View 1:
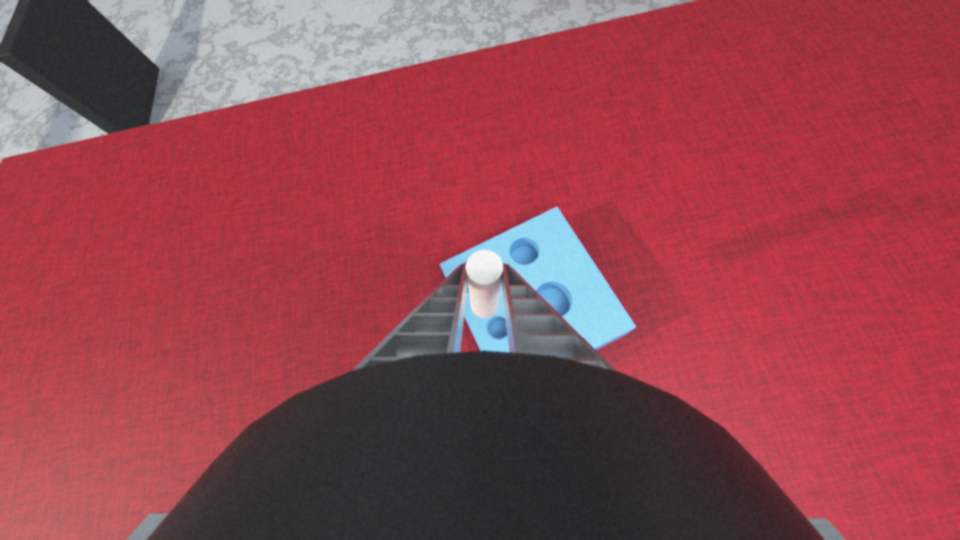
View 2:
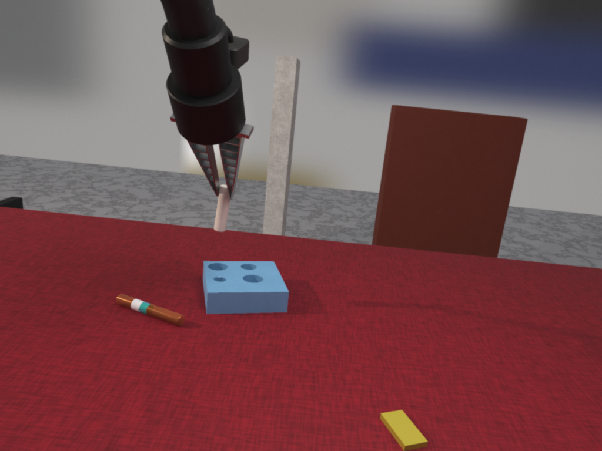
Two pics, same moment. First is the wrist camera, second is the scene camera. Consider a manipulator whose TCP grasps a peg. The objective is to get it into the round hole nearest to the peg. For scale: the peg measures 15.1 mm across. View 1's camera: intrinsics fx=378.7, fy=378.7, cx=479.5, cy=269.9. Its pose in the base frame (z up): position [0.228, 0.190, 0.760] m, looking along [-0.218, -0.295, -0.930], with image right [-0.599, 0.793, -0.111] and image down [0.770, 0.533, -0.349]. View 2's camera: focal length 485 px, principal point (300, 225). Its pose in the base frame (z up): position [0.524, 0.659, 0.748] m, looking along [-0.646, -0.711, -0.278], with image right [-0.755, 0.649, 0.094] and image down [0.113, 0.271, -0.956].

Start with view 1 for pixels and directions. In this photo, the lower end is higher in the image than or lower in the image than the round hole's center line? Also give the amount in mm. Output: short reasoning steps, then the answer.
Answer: Lower end at (484, 304), round hole at (499, 326)
Gap along the axis ≈ 69.9 mm
Pushed straight in, it lands at (494, 330)
Its miss has a component of 3.4 px down in the image
Scale that way ≈ 1.36 px/mm
Offset = 3.4 / 1.36 = 2.5 mm
So: Lower, 2.5 mm

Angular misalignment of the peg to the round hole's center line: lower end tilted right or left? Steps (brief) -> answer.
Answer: Lower end at (484, 304)
50 mm back along its center line: (484, 274)
If it were straight, that would be at (473, 274)
The difference has a component of 11.1 px right
At about 2.29 px/mm, that's 11.1 / 2.29 = 4.8 mm
Its upper end leans asin(4.8 / 50) = 6° that way, so its lower end points left
So: Left

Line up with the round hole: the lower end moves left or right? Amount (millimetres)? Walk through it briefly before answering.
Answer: Lower end at (484, 304), round hole at (499, 326)
Gap along the axis ≈ 69.9 mm
Pushed straight in, it lands at (494, 330)
Its miss has a component of 4.8 px left
Scale that way ≈ 1.37 px/mm
Offset = 4.8 / 1.37 = 3.5 mm
So: Right, 3.5 mm
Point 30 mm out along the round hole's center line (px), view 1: (496, 317)
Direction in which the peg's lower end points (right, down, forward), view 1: [0.01, 0.35, 0.94]
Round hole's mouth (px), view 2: (220, 278)
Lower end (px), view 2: (219, 229)
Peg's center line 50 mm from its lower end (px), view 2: (225, 193)
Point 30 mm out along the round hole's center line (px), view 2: (221, 258)
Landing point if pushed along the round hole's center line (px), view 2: (217, 279)

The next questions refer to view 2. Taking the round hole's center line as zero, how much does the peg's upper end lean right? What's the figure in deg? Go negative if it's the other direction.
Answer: 5

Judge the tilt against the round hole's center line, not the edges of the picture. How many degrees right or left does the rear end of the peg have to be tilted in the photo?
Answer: 5° left.
